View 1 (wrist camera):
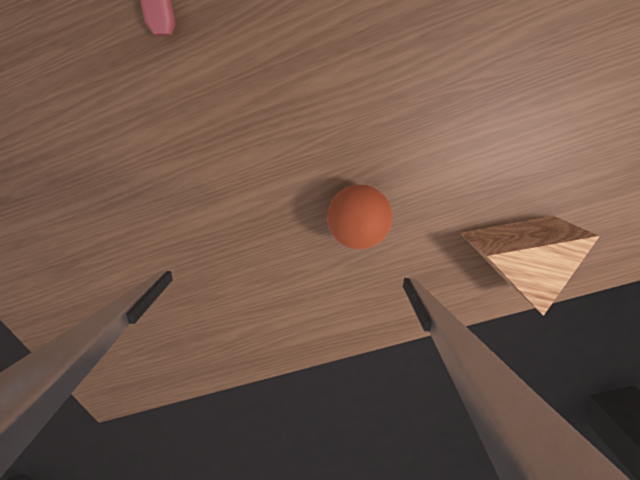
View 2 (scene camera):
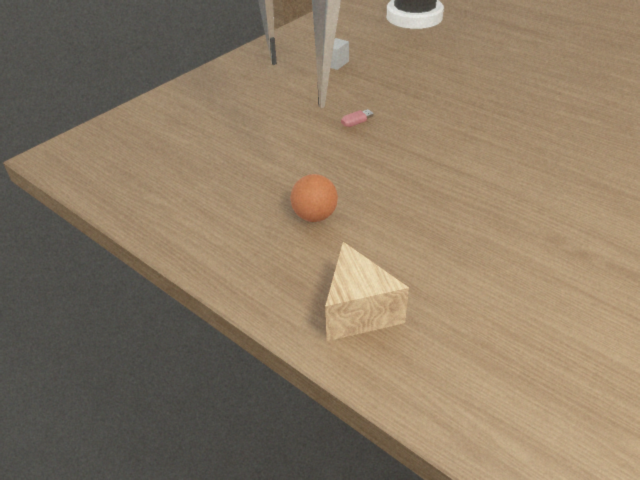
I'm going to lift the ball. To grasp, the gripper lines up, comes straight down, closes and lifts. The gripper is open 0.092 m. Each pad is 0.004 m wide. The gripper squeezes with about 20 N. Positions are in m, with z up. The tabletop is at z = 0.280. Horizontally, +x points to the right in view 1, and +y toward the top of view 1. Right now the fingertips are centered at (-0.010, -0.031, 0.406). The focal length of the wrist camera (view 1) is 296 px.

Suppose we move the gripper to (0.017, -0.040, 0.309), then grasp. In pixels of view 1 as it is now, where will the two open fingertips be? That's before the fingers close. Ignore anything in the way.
(274, 216) and (403, 221)

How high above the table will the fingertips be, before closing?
0.029 m

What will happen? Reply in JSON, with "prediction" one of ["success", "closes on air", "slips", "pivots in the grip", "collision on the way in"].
{"prediction": "success"}

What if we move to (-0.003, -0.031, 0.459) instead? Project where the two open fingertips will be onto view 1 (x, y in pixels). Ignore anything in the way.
(95, 390) and (486, 399)

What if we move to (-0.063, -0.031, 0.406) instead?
(36, 275) and (269, 282)

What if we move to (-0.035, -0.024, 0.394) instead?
(121, 247) and (339, 253)

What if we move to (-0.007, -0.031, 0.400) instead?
(184, 268) and (405, 275)

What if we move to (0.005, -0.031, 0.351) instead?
(242, 226) and (404, 231)

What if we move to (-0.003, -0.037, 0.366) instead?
(220, 245) and (393, 251)

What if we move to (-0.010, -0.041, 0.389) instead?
(193, 274) and (391, 279)

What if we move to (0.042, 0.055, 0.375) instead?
(301, 35) and (541, 46)
